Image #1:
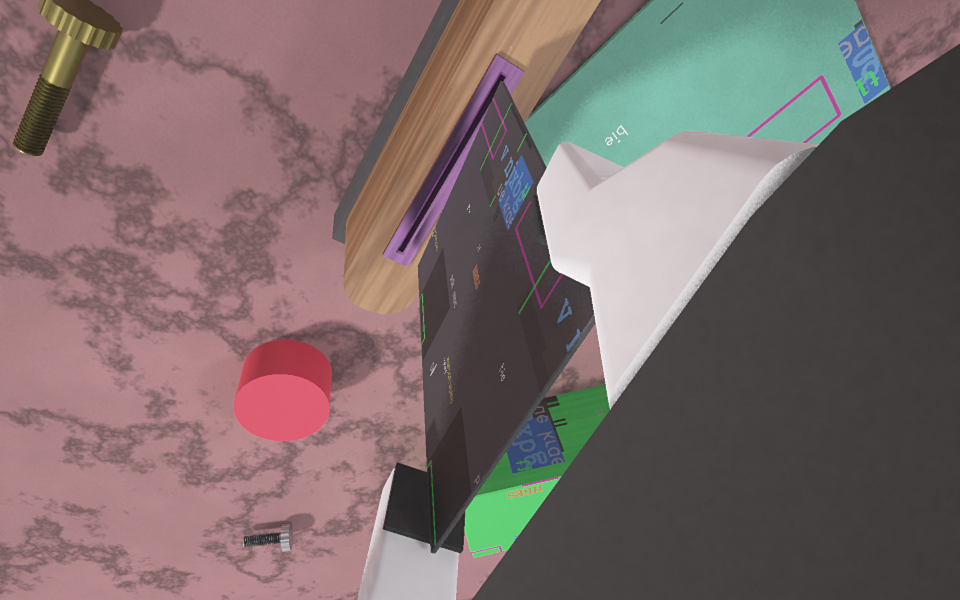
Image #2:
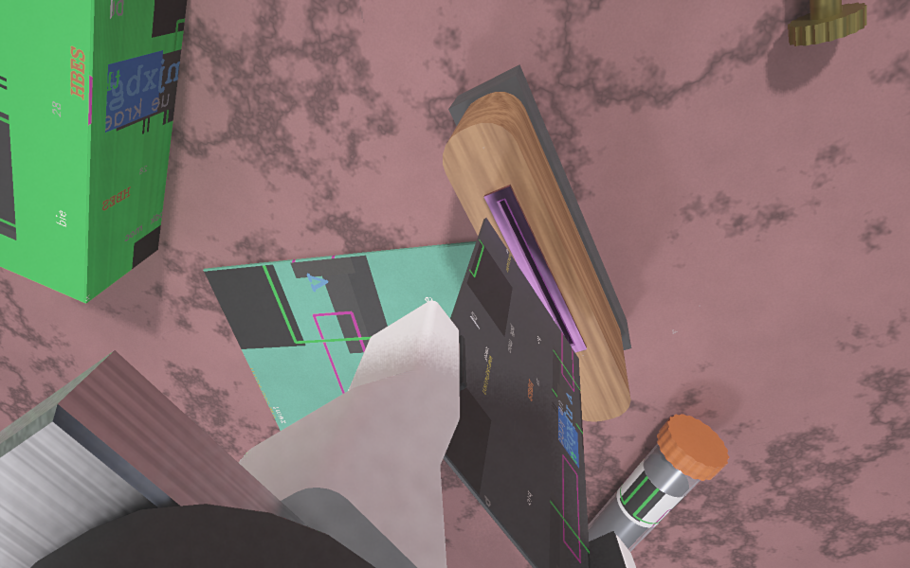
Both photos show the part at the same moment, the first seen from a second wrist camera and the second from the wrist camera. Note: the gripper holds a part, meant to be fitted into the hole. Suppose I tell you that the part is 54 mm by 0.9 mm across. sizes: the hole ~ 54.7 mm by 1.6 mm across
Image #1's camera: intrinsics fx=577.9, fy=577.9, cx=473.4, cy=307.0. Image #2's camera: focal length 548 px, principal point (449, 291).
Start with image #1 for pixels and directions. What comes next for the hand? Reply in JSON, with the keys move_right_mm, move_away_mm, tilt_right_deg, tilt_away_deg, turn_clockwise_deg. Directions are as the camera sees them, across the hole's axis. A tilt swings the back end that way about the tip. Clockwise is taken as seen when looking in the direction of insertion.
{"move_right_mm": -1.2, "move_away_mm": -0.9, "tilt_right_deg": 4, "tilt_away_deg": -1, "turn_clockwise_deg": 8}
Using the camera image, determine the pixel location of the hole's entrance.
(448, 170)
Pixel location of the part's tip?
(456, 182)
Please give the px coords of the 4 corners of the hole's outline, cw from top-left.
(499, 77), (504, 80), (404, 251), (399, 249)
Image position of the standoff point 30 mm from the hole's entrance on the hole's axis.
(464, 221)
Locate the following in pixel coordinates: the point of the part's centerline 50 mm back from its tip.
(477, 296)
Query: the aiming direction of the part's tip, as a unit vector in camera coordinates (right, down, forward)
[-0.10, -0.60, 0.80]
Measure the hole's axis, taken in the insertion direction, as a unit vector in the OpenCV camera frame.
[-0.16, -0.56, 0.81]
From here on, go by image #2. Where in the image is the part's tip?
(533, 291)
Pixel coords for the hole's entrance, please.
(538, 278)
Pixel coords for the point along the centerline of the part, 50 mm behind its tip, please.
(524, 398)
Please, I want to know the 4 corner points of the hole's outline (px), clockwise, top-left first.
(500, 204), (505, 202), (572, 342), (567, 343)
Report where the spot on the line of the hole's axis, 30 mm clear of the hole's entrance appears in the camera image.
(534, 336)
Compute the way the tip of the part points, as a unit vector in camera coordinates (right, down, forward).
[0.17, -0.47, 0.87]
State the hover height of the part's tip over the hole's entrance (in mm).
7 mm
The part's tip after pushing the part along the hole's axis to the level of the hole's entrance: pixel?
(534, 280)
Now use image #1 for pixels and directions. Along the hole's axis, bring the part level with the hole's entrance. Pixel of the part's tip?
(453, 172)
